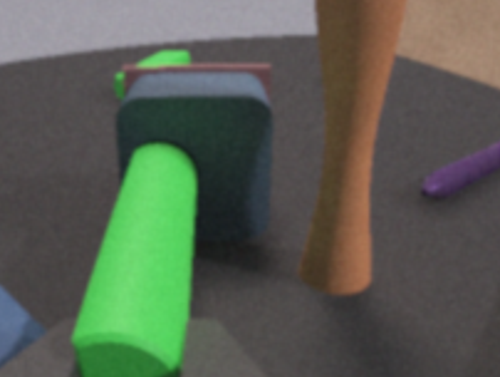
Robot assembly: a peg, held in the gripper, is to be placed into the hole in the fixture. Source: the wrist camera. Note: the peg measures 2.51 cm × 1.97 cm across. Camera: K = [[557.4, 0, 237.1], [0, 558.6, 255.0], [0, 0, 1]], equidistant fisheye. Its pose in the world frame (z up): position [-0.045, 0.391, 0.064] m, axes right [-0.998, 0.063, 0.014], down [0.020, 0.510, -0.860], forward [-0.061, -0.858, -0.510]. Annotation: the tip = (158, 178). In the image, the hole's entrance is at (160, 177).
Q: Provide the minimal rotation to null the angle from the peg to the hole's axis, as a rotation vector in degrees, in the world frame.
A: [0, 0, 0]
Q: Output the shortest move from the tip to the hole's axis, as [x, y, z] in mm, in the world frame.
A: [-0.4, 0.0, -0.6]
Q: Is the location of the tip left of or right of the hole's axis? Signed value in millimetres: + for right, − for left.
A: -0.5
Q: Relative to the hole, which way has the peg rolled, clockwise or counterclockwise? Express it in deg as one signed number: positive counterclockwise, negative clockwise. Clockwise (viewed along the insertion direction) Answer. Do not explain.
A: 0
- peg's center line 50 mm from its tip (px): (142, 253)
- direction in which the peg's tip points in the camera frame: [-0.04, -0.51, 0.86]
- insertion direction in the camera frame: [-0.04, -0.51, 0.86]
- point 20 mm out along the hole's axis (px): (155, 202)
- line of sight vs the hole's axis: 23 degrees
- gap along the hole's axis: 1.9 mm
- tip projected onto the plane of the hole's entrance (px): (159, 176)
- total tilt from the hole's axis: 0 degrees
